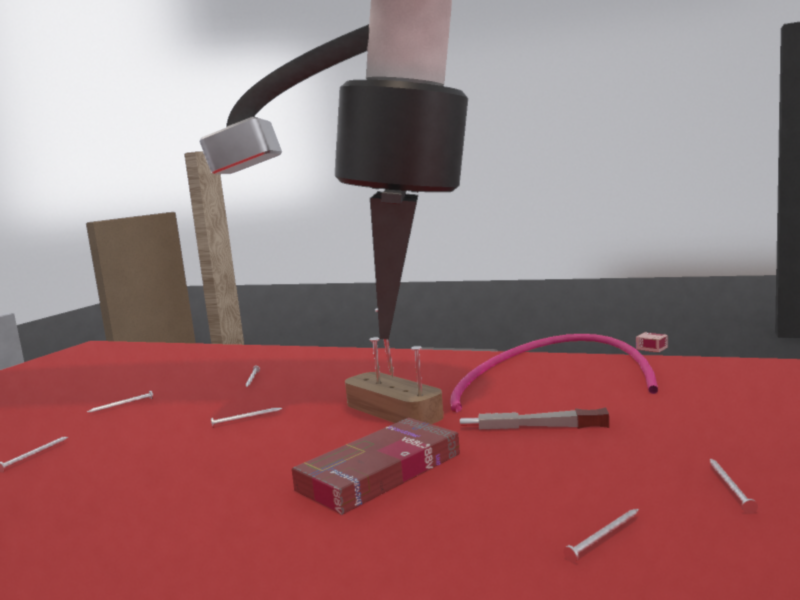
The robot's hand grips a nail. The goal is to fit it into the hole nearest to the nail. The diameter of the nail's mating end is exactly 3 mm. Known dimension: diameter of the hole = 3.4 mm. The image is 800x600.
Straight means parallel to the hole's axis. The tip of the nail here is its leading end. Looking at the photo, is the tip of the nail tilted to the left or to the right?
To the right.

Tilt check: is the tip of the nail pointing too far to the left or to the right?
right

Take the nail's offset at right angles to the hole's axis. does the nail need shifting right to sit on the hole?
no

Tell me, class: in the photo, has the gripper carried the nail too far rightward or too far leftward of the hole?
It has carried it too far rightward.
